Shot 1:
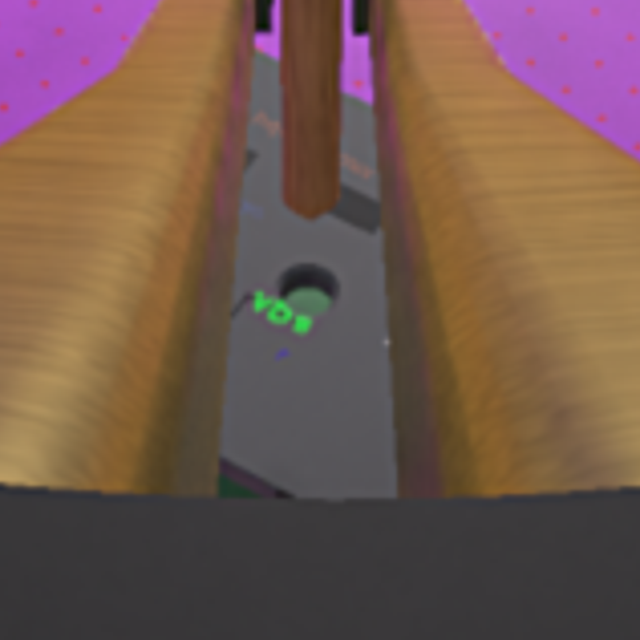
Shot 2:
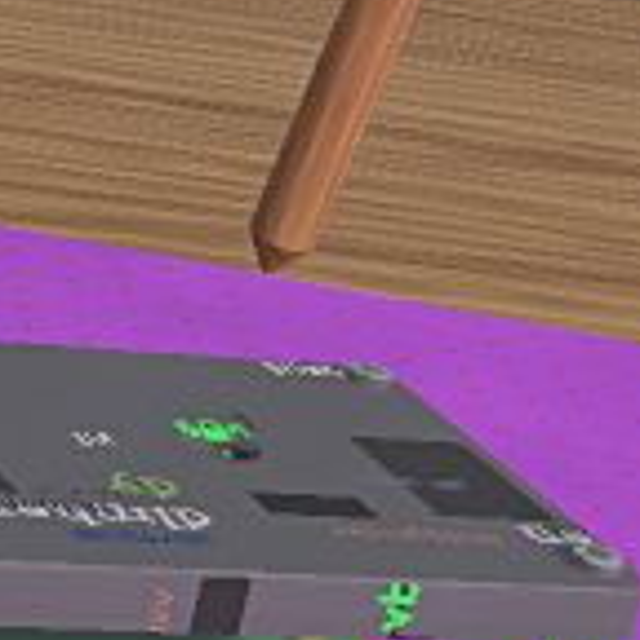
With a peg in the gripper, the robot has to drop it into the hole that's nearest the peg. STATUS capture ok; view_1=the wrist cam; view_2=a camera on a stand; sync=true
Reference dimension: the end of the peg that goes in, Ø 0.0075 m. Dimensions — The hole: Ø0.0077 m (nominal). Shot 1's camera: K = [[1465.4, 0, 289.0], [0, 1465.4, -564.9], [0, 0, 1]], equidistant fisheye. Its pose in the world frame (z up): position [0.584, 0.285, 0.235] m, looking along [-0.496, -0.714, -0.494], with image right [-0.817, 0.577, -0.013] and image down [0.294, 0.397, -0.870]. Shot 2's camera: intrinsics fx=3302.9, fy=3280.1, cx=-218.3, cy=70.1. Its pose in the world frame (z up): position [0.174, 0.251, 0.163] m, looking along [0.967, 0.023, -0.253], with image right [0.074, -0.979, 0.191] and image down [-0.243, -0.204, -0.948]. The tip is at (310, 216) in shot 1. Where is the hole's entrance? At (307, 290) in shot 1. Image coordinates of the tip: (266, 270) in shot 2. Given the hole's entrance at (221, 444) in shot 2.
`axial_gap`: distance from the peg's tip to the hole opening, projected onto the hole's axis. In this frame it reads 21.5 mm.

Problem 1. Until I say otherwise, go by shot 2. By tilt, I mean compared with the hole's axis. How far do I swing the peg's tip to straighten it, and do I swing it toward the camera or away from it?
5°, toward the camera
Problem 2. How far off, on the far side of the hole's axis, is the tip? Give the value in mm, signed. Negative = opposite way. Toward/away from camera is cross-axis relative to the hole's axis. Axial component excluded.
-1
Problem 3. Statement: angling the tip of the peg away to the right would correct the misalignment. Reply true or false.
true
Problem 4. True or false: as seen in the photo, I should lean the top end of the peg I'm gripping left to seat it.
True
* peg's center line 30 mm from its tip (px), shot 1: (311, 59)
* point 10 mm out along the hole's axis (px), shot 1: (306, 259)
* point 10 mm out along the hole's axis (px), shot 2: (241, 363)
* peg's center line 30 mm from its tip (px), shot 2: (367, 31)
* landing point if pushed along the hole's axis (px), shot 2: (222, 447)
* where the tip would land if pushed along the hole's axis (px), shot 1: (310, 287)
